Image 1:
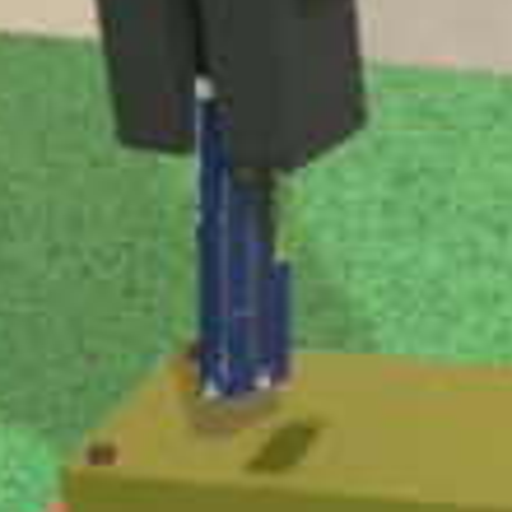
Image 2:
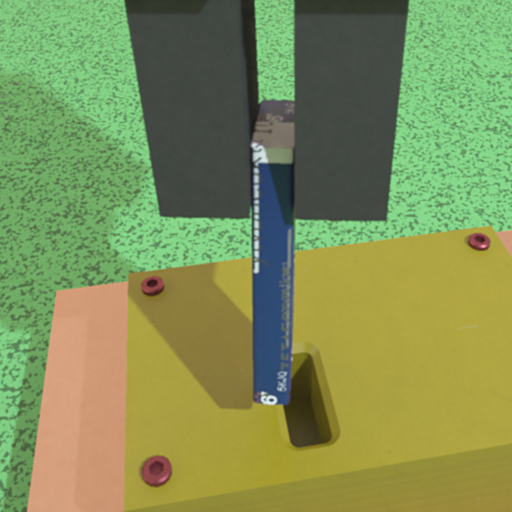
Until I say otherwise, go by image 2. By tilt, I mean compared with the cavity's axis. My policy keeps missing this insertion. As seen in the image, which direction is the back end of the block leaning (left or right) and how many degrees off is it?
Right, 2 degrees
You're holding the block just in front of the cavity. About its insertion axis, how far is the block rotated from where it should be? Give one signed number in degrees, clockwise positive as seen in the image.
+12°
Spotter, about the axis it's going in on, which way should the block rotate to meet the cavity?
Counterclockwise
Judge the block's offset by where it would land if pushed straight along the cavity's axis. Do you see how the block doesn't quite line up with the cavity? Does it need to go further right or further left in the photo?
It needs to go further right.
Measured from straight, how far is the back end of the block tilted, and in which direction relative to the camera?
11°, away from the camera
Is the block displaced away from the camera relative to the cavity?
No
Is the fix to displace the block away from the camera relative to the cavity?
Yes
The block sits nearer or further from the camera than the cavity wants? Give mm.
Nearer, 0.9 mm.
